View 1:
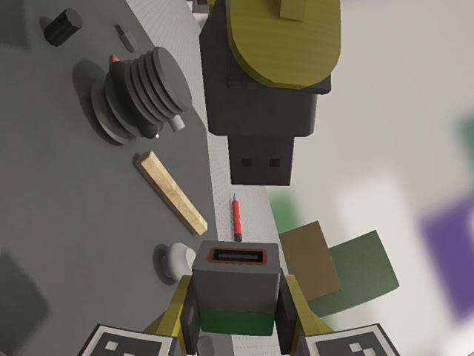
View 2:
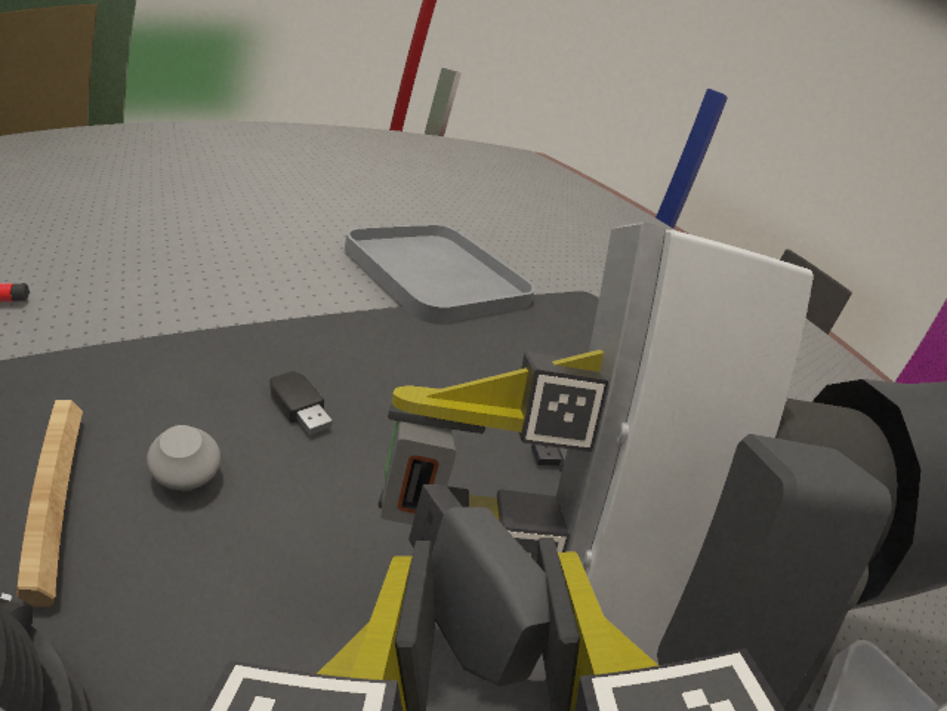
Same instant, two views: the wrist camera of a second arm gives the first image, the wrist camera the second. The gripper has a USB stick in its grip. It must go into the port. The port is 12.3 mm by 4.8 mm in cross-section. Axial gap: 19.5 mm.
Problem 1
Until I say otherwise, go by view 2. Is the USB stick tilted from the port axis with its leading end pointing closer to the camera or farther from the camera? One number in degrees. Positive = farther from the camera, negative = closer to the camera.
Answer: -5

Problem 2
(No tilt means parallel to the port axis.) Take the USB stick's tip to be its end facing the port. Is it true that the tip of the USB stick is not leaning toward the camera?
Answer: No

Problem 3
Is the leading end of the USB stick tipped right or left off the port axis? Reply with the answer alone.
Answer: Left

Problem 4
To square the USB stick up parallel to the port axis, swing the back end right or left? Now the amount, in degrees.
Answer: Left, 18°

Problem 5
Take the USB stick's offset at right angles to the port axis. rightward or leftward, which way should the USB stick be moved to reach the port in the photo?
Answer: leftward

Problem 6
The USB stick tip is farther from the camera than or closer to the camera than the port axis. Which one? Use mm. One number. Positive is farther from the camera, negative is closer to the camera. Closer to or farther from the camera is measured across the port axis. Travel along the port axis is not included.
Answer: -4.8

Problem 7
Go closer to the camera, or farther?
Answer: Farther.

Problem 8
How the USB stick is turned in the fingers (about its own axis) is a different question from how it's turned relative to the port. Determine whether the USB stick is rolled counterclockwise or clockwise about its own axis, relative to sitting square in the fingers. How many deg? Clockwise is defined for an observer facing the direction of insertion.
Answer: Clockwise, 19°

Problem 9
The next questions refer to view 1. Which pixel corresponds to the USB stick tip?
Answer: (260, 179)

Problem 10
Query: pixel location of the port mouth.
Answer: (237, 255)

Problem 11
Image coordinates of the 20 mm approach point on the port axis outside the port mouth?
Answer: (236, 176)

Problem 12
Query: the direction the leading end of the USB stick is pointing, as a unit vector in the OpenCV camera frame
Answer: [0.05, 0.80, 0.60]

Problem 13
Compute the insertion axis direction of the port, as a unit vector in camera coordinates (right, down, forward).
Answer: [0.01, 0.95, 0.31]

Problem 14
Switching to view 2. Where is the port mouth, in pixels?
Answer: (417, 485)

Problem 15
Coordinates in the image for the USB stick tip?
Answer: (426, 512)

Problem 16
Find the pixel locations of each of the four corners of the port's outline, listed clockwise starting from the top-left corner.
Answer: (412, 458), (434, 463), (422, 511), (401, 507)

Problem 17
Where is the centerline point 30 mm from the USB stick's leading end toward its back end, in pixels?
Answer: (507, 630)

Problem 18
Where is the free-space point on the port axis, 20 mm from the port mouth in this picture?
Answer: (419, 536)

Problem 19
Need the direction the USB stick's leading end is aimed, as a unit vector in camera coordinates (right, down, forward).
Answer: [-0.43, -0.29, 0.86]

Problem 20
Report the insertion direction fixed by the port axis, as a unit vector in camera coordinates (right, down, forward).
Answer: [-0.12, -0.22, 0.97]

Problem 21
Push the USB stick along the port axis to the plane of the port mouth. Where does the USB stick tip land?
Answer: (423, 465)

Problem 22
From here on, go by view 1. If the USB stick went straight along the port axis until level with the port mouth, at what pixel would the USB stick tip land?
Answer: (258, 257)

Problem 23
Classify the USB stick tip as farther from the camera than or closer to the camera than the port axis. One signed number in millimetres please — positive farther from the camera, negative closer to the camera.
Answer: -0.4
